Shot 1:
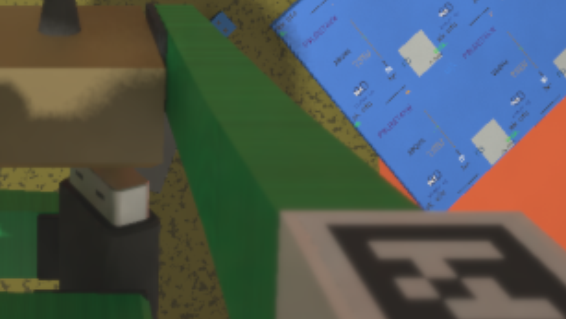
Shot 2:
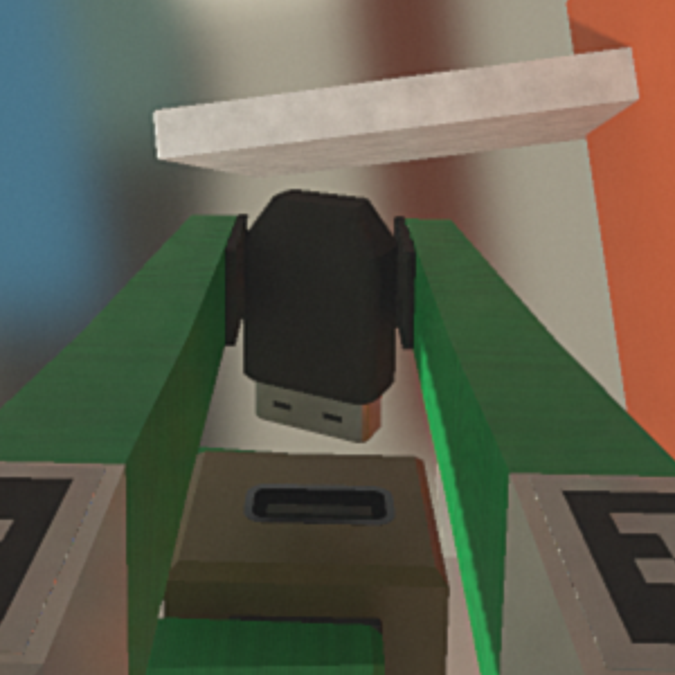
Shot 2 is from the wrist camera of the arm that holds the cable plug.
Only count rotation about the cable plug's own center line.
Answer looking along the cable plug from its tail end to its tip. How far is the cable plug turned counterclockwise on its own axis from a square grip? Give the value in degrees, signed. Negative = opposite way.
-25
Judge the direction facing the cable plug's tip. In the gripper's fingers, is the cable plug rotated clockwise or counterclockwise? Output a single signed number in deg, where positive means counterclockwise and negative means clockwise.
+25
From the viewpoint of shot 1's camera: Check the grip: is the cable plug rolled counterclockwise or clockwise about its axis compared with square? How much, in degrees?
25° counterclockwise
